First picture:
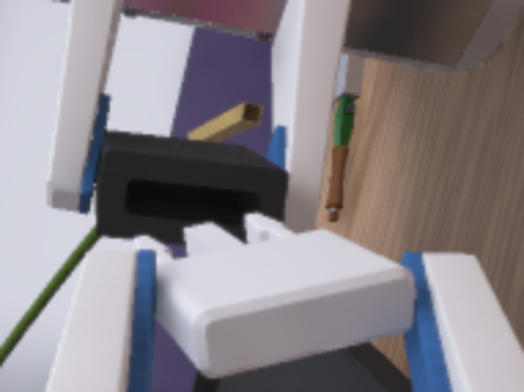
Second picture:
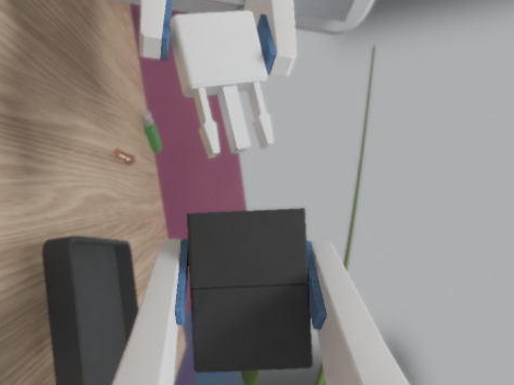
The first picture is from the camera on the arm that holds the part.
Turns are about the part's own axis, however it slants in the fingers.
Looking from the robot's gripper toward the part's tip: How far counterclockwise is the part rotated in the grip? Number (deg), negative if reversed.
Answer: 8
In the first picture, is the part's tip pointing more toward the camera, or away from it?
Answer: away
